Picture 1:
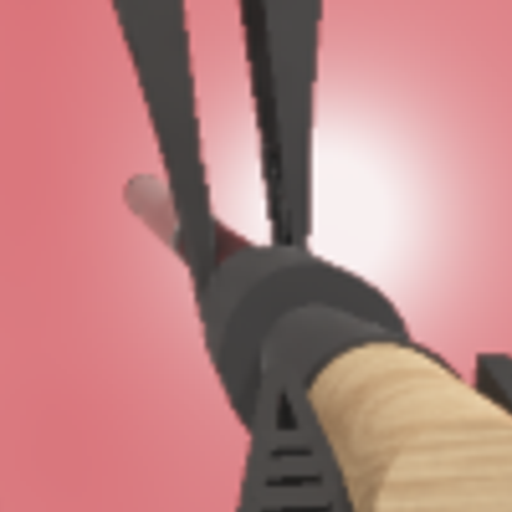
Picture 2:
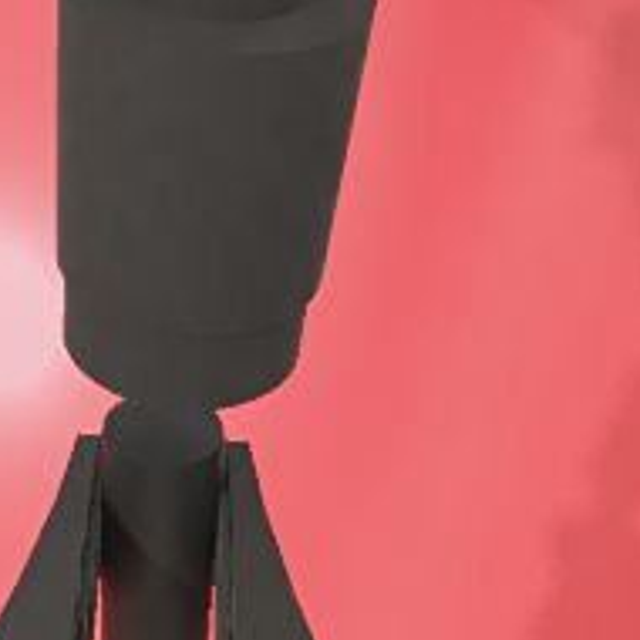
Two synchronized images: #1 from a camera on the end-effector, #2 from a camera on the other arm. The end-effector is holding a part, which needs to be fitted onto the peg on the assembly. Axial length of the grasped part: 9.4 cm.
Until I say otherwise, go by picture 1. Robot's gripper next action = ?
Tilt the part's tail end 3° right, pivoting on its leading end. Shift the part 1.1 mm right and 2.0 mm toward the top of the picture. Then guide it straight on.
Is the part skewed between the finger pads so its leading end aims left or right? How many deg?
right, 3°
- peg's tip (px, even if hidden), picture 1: x=265, y=292
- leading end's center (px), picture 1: x=271, y=315
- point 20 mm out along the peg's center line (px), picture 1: x=294, y=316
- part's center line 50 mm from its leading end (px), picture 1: x=348, y=394
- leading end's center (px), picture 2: x=181, y=338
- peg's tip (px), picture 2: x=162, y=428
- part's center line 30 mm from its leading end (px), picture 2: x=212, y=32
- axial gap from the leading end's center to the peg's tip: 9.1 mm
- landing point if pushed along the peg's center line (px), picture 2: x=177, y=416
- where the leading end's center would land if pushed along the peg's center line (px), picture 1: x=258, y=304
